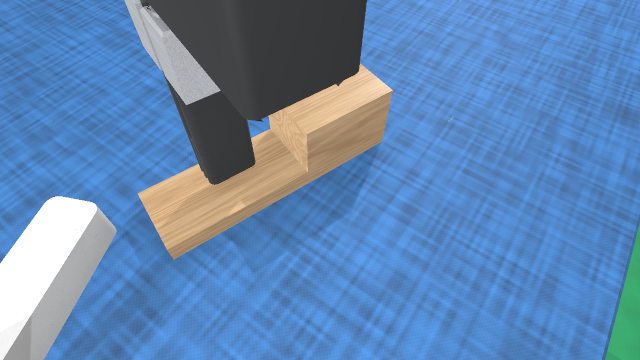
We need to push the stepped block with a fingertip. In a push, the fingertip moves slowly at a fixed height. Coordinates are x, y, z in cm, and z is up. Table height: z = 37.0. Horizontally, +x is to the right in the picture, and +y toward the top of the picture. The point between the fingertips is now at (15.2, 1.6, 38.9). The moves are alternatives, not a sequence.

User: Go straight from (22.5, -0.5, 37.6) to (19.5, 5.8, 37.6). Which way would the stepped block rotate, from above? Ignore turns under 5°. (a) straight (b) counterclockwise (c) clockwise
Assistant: b

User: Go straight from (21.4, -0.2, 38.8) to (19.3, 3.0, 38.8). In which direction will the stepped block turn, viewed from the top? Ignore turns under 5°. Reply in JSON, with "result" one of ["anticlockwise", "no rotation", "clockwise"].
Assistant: {"result": "no rotation"}

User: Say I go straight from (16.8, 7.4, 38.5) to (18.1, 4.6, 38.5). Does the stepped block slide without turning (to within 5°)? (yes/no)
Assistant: yes

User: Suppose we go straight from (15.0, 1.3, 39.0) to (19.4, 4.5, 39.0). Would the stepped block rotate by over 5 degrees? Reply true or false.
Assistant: false

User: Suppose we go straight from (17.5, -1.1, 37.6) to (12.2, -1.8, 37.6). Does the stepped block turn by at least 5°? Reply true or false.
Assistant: true

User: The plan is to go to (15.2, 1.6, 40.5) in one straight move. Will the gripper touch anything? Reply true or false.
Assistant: false

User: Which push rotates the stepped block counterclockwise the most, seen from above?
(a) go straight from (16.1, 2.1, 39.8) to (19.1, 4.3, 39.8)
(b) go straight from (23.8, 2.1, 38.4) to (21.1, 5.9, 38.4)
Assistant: (b)

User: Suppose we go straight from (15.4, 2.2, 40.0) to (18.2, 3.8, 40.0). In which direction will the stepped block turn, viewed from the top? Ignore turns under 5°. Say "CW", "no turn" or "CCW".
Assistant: no turn

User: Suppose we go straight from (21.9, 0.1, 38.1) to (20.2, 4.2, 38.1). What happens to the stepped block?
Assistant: It slides, and turns counterclockwise by about 15° (seen from above).

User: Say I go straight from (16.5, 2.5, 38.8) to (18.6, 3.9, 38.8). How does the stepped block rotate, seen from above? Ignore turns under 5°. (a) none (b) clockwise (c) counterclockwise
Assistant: a
